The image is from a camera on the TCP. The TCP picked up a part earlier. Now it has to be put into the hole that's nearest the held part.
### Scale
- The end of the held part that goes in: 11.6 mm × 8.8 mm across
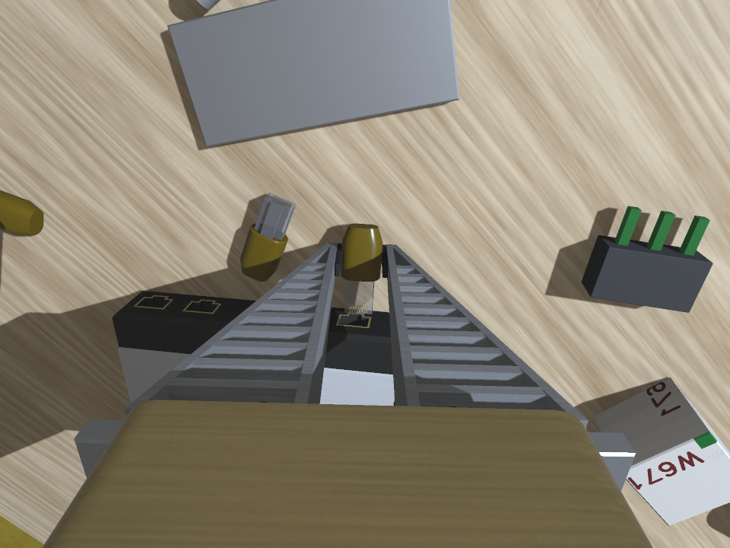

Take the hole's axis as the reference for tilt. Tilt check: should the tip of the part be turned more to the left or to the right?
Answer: right
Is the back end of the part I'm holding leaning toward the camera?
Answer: No.
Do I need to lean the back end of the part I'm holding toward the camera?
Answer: Yes.
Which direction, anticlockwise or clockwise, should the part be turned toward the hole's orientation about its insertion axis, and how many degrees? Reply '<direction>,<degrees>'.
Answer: clockwise,7
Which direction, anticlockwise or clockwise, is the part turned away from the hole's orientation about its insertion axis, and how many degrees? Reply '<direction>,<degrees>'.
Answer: anticlockwise,7
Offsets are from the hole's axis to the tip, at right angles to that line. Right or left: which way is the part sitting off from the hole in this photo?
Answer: right
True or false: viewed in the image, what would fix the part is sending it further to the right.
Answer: False
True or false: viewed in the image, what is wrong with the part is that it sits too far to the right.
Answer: True
